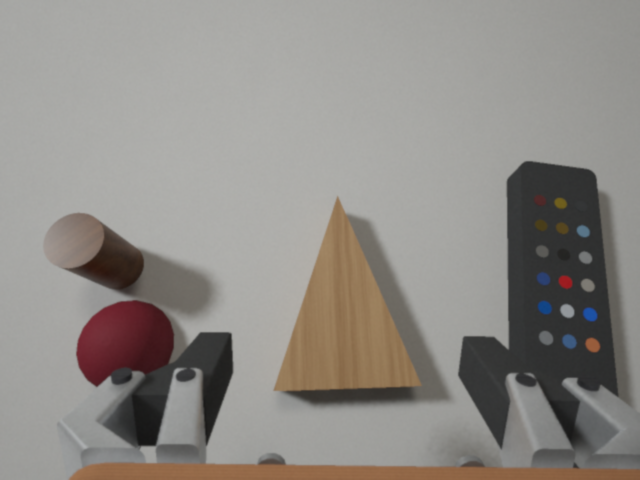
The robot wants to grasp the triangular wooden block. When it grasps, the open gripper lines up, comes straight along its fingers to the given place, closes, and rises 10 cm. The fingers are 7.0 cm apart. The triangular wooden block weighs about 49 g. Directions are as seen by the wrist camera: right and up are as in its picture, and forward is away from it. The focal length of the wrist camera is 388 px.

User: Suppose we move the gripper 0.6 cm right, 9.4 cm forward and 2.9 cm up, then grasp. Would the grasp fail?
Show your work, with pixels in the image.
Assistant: Open fingertips: [283, 249] and [410, 252]
Their height above the table: 2.2 cm
Way in: clear.
The fingers overlap it by 0.4 cm from their tips.
Width at the pads: 2.8 cm
Once gripped, the pads press on it about 25° from head-on.
Weight: about 49 g
Center of mass: [342, 319]
The pads can hold that.
Answer: No

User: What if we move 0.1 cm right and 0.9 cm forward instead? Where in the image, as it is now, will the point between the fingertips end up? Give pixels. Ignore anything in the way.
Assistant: [348, 346]

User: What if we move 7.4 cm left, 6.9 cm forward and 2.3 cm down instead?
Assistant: [185, 359]

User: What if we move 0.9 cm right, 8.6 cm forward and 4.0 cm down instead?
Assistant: [352, 381]

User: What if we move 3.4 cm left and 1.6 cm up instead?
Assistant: [237, 302]
